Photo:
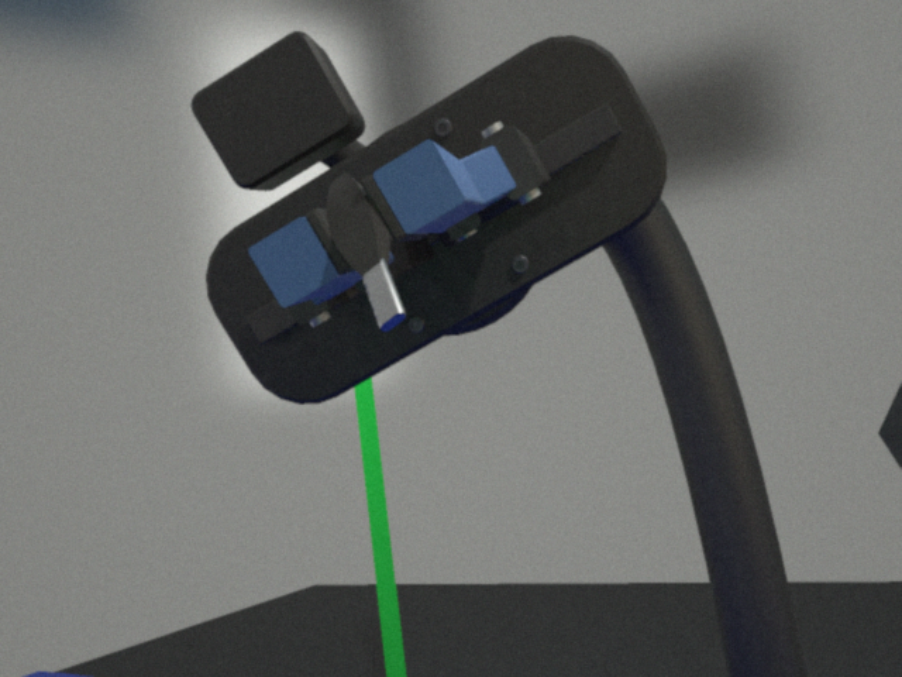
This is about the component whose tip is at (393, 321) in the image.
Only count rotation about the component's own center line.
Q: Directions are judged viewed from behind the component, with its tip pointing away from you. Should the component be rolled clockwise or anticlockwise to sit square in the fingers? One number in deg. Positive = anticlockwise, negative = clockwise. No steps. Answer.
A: 10

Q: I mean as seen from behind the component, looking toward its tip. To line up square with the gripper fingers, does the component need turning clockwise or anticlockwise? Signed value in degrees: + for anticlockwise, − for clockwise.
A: 10

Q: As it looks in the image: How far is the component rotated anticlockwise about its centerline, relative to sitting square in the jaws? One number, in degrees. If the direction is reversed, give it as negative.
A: 10

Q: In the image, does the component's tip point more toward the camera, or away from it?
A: Toward
